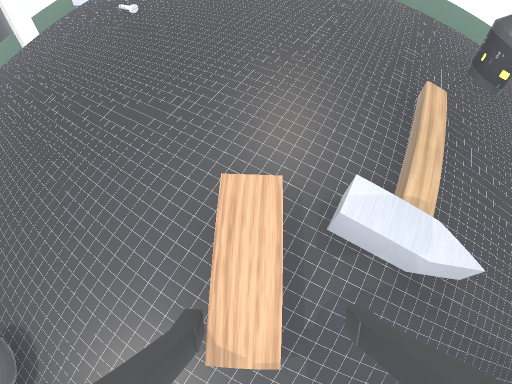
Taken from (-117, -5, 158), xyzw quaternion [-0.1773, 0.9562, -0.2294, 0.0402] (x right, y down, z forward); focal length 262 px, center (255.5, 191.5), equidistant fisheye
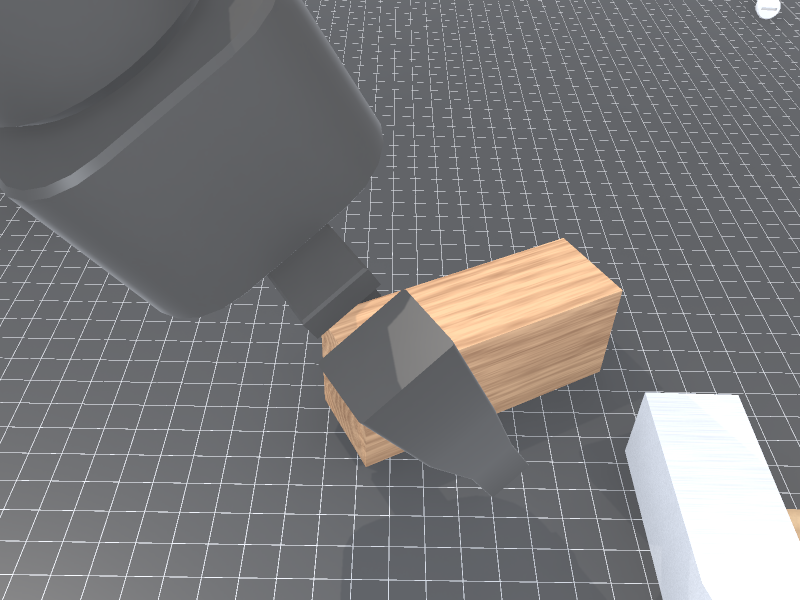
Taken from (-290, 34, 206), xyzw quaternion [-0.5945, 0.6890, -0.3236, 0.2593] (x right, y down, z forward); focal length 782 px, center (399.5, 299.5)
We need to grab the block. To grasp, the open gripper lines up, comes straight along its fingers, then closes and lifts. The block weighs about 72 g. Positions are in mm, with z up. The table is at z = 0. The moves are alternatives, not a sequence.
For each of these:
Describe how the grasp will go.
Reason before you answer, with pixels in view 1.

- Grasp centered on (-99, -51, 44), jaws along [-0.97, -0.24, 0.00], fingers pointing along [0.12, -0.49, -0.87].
Open fingertips: (185, 198) and (325, 215)
Their height above the table: 44 mm
Way in: clear.
Between the pads: nothing. They close 1 mm short of it.
Answer: The fingers miss it, and close on air.

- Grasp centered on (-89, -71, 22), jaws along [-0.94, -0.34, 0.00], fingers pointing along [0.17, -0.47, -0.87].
Open fingertips: (191, 186) and (307, 188)
Their height above the table: 22 mm
Way in: clear.
The fingers overlap it by 23 mm from their tips.
Width at the pads: 31 mm
Once gripped, the pads press on it head-on.
Weight: about 72 g
Center of mass: (248, 271)
The pads can hold that.
Answer: It's held firmly, and lifts cleanly.

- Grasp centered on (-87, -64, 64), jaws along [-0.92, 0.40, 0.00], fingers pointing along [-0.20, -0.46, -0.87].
Open fingertips: (191, 115) and (298, 204)
Their height above the table: 64 mm
Way in: clear.
Between the pads: nothing. They close 25 mm short of it.
Answer: The fingers miss it, and close on air.
